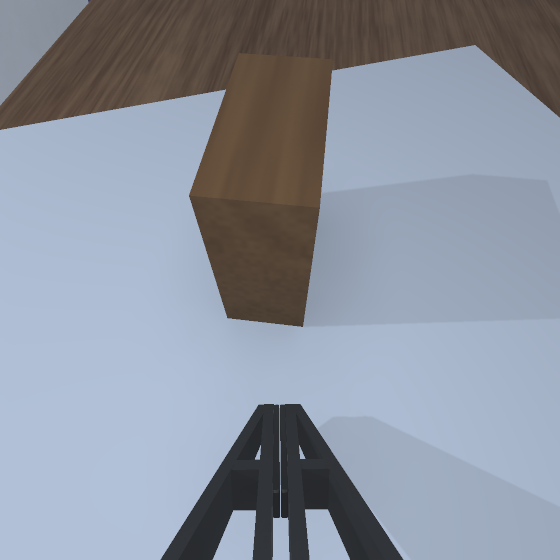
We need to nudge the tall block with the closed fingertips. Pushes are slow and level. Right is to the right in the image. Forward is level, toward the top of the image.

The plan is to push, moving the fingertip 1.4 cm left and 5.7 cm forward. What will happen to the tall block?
It slides, and turns clockwise by about 10° (seen from above).

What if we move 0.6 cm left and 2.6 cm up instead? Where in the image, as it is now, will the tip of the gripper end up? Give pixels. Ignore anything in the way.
(257, 396)

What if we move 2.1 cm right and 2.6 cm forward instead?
(338, 336)

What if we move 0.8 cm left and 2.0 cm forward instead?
(255, 352)
